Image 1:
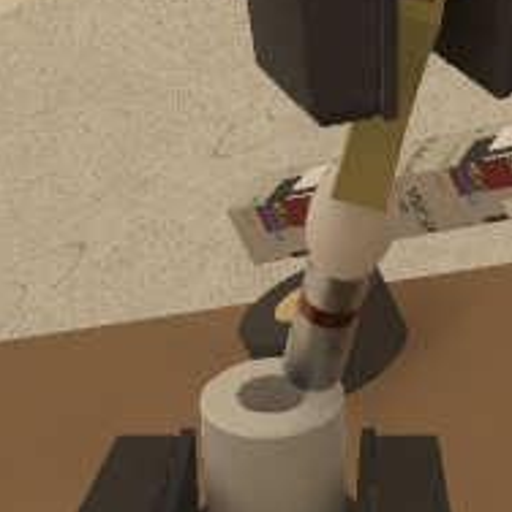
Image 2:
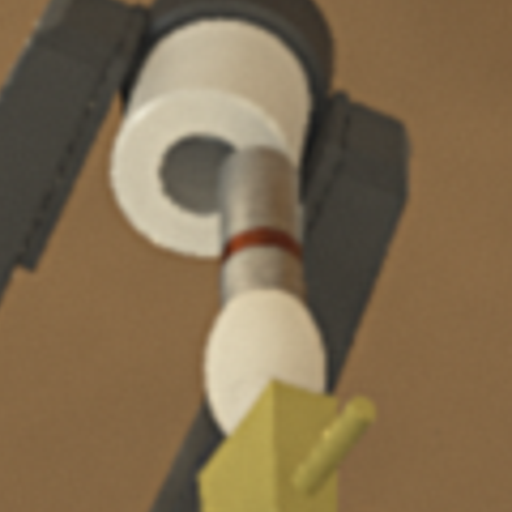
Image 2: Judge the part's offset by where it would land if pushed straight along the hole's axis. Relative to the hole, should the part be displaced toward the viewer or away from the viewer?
Away from the viewer
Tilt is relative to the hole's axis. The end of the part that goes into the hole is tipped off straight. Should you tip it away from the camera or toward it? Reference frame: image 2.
away
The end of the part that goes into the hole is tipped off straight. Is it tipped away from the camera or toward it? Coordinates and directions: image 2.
toward
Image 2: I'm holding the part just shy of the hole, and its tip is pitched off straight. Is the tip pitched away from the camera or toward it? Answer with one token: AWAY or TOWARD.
TOWARD
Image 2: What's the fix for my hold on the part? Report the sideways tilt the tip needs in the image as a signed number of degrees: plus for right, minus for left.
10°
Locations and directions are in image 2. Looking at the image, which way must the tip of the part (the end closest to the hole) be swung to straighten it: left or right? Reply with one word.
right
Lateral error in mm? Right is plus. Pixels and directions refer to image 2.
4 mm
